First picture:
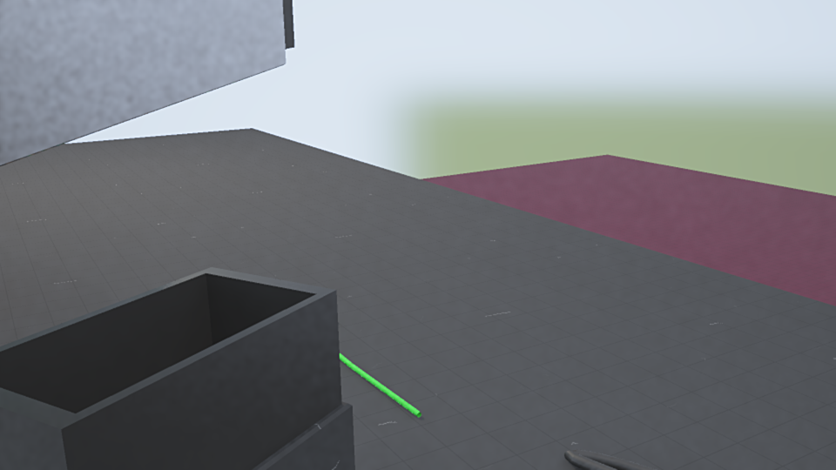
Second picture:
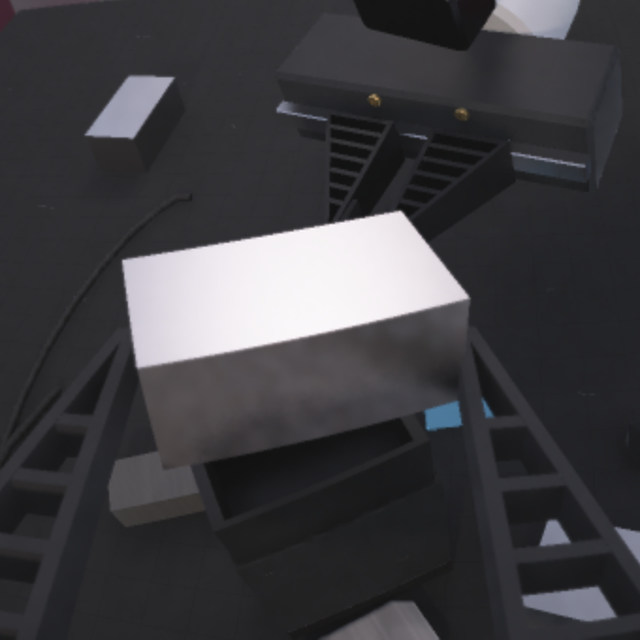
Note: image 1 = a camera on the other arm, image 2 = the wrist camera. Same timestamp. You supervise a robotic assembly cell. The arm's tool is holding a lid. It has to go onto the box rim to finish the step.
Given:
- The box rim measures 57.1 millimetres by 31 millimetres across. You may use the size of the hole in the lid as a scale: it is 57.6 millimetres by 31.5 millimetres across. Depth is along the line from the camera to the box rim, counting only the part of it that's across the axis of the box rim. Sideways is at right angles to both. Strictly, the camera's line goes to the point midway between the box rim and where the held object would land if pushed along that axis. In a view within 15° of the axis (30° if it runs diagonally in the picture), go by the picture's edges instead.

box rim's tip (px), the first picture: [155, 327]
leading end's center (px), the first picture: [68, 91]
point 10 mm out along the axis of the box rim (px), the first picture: [148, 268]
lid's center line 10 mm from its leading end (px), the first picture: [54, 25]
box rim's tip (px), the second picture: [299, 439]
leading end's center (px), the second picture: [294, 383]
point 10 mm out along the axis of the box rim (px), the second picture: [291, 420]
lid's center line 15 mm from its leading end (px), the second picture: [289, 328]
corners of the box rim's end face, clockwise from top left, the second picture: [179, 433], [377, 353], [429, 440], [213, 531]
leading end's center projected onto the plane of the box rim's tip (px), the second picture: [325, 464]
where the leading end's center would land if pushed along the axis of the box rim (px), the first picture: [99, 323]
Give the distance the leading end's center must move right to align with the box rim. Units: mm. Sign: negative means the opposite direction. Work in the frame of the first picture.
8.2
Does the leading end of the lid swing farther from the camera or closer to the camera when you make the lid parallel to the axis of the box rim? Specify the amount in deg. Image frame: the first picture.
14.7° closer
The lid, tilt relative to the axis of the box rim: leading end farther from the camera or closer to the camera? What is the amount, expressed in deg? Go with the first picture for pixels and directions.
14.7° farther
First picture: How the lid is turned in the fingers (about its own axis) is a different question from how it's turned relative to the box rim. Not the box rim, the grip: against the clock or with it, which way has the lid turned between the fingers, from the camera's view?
against
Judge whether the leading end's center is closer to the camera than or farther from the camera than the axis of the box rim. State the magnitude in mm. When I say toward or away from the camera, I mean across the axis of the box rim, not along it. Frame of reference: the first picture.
5.7 mm farther
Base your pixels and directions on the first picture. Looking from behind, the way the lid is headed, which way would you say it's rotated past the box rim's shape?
Clockwise.
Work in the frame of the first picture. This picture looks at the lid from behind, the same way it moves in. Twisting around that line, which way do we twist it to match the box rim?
Counterclockwise.
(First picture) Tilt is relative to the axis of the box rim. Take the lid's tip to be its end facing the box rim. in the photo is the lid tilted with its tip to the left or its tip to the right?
right
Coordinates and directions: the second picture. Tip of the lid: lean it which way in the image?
Right
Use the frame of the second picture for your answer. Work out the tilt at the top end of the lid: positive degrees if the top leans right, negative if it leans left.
+11.0°
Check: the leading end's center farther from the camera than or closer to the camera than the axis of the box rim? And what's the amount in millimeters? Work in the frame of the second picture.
9.4 mm closer
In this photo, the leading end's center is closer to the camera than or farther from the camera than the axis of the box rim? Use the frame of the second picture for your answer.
closer
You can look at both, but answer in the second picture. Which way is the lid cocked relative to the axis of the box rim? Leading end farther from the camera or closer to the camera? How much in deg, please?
10.4° closer
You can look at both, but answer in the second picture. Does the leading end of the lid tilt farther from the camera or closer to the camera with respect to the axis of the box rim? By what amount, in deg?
10.4° closer
